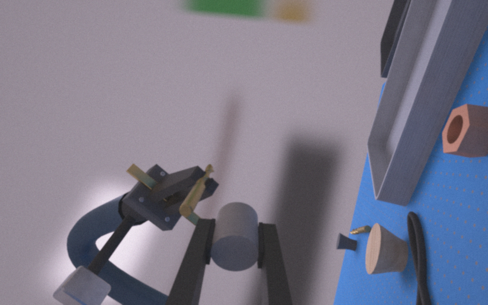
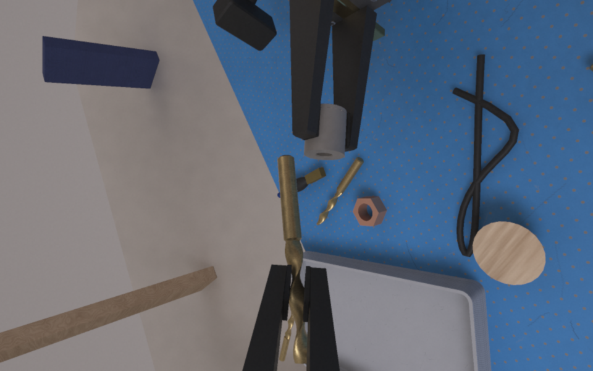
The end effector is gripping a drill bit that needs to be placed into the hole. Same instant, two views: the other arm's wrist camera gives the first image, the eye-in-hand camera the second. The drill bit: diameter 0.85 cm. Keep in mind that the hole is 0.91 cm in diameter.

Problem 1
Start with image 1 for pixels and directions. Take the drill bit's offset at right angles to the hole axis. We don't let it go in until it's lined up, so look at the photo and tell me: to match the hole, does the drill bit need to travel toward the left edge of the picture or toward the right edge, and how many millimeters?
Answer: Toward the right edge, 31 mm
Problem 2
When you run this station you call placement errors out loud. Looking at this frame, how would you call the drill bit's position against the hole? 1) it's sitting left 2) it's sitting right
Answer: 1
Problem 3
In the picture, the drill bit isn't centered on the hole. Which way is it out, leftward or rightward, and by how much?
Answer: Leftward, 31 mm
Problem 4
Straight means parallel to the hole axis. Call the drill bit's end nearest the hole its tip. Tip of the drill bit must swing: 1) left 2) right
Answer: 2
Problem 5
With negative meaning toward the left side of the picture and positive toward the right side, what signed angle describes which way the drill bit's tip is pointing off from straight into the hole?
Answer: -3.7°
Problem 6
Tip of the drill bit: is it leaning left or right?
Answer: Left.
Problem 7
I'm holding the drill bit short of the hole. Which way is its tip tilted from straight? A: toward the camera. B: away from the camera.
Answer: A
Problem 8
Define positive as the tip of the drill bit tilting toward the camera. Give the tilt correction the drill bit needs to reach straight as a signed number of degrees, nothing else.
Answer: -11.5
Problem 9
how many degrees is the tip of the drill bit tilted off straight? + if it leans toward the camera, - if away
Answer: +11.5°
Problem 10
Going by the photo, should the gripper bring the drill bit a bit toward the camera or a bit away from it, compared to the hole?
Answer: A bit toward the camera, 9 mm.
